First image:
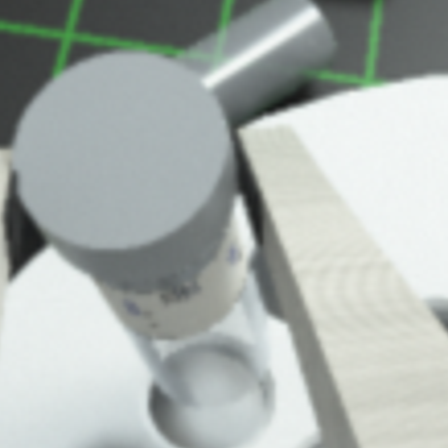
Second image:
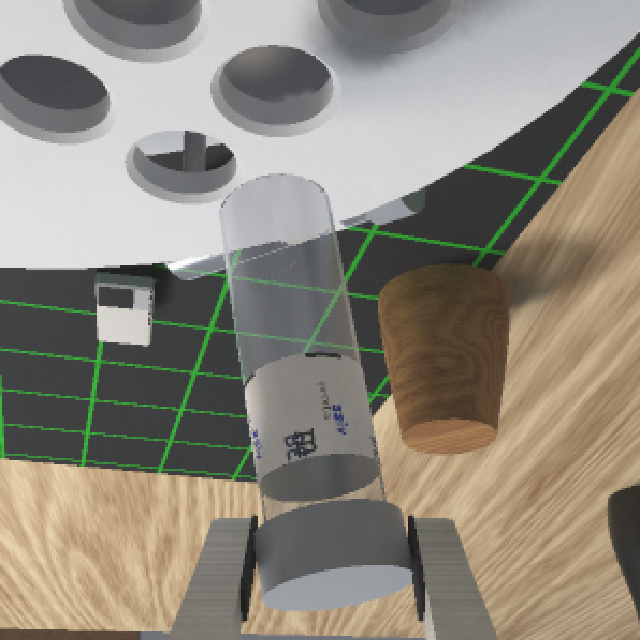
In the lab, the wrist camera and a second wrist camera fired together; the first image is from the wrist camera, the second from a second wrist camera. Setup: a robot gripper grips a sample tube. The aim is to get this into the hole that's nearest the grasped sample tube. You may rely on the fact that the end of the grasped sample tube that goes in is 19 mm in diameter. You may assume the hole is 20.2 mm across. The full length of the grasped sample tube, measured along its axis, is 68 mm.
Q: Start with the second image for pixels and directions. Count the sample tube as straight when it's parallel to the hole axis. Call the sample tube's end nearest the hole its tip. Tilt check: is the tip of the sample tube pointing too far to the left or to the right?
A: left

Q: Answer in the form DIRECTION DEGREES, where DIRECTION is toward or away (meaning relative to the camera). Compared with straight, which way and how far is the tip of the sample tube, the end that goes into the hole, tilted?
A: away 2

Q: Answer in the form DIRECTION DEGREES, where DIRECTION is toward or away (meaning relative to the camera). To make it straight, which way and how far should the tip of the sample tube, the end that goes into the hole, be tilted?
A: toward 2
